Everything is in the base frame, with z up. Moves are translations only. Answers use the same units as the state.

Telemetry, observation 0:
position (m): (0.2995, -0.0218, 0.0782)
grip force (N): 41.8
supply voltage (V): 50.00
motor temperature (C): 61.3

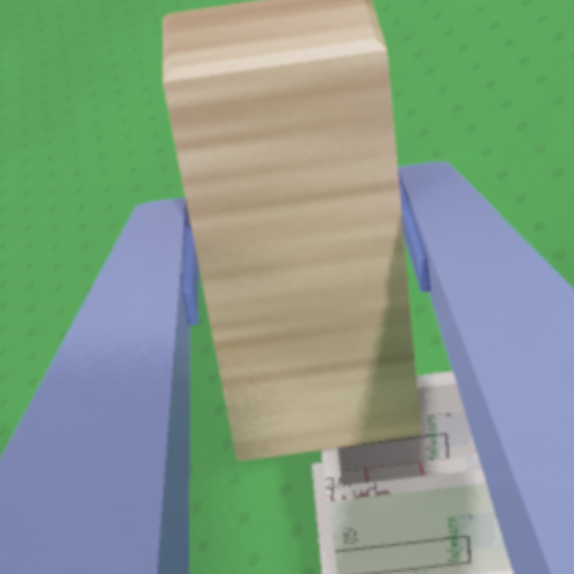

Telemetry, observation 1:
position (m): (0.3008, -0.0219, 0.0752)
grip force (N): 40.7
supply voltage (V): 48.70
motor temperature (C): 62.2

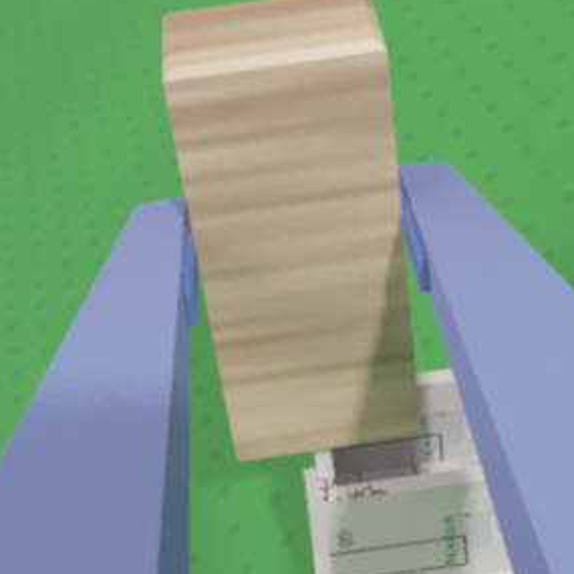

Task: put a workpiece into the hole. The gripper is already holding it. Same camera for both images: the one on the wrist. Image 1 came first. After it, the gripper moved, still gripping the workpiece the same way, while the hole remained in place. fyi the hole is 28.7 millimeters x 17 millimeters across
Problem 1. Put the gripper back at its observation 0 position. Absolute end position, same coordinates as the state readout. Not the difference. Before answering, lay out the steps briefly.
Now at (0.3008, -0.0219, 0.0752)
Move by (-0.0013, 0.0001, 0.0030)
x: 0.3008 - 0.0013 = 0.2995
y: -0.0219 + 0.0001 = -0.0218
z: 0.0752 + 0.0030 = 0.0782
=> (0.2995, -0.0218, 0.0782)
